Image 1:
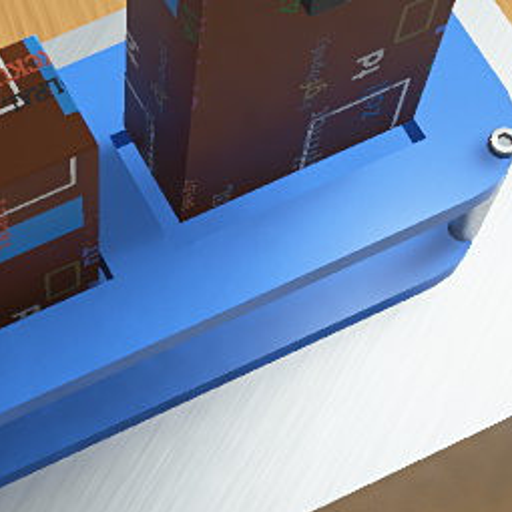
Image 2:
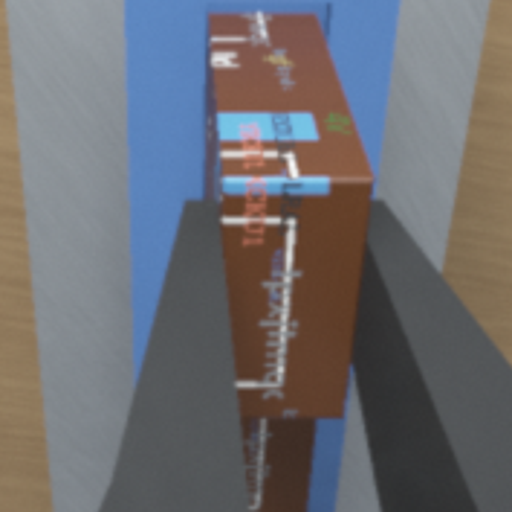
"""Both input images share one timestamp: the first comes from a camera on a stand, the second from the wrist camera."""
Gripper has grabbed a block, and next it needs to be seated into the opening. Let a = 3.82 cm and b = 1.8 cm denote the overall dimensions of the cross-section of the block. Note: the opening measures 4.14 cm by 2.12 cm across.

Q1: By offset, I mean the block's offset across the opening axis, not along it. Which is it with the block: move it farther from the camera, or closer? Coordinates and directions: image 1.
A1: Move it closer to the camera, 1.4 mm.
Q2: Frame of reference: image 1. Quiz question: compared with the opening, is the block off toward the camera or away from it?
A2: Away from it
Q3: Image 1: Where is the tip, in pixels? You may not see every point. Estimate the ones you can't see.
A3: (267, 124)
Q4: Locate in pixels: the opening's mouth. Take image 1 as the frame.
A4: (267, 137)
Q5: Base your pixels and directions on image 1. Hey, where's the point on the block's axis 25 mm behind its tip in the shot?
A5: (288, 16)
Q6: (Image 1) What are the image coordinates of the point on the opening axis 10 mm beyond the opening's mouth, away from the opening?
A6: (275, 97)
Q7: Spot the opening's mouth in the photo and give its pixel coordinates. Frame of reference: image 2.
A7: (262, 116)
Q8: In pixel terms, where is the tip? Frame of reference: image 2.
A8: (256, 115)
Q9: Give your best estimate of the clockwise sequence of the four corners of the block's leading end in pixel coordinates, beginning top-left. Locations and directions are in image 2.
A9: (210, 13), (312, 13), (297, 206), (206, 206)
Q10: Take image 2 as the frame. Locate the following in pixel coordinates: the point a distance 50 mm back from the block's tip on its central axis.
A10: (283, 273)
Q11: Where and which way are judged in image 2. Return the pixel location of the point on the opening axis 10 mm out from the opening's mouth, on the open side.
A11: (267, 141)
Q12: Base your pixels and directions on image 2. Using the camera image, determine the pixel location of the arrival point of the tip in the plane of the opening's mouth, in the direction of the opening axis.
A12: (256, 113)
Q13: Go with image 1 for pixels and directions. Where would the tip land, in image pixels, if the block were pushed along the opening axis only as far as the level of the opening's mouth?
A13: (266, 128)
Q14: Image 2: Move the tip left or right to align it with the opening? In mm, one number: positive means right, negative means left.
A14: 1.1
